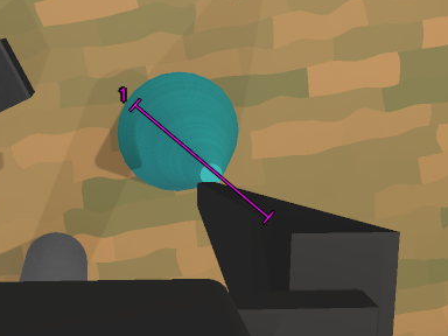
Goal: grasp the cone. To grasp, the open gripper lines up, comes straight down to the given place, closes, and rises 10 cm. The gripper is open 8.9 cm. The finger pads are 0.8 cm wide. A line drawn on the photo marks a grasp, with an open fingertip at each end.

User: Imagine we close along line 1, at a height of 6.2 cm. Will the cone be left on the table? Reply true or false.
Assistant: false
